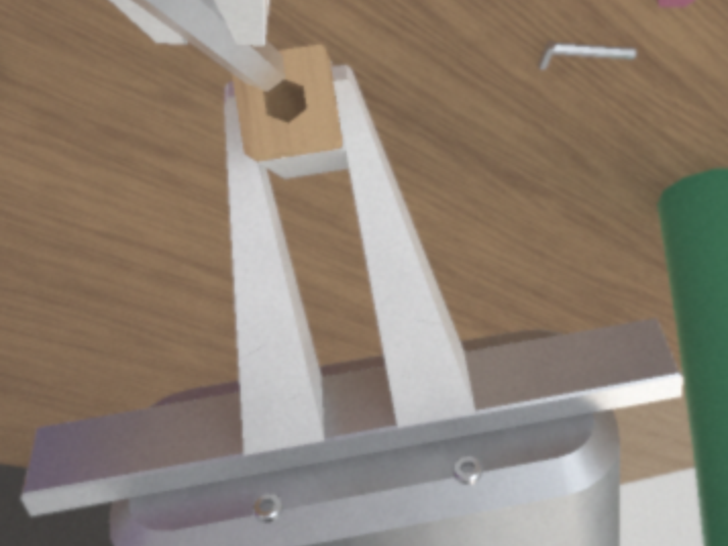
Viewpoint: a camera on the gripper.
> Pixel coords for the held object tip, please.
[264, 69]
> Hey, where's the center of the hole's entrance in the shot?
[285, 100]
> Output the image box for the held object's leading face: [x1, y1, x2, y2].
[244, 48, 285, 91]
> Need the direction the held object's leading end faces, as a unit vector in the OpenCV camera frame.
[-0.03, 0.08, 1.00]
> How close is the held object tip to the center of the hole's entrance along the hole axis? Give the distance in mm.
Can't tell exactly from nearly end-on: roughly 1 to 17 mm. A side view would settle it.
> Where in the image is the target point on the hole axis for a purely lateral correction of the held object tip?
[271, 83]
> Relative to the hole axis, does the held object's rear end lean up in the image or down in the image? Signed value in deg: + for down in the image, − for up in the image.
0.4
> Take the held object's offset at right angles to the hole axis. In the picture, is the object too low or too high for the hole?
It's too high in the picture.
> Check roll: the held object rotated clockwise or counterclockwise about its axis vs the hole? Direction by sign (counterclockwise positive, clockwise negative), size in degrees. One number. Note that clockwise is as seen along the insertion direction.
-1.0
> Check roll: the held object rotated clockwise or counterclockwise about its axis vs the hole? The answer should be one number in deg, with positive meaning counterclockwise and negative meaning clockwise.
-1.0
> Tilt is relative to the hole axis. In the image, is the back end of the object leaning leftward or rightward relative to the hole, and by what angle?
Leftward, 3.2°
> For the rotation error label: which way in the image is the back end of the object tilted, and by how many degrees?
Left, 3.2°
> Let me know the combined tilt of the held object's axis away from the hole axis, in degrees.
3.2°
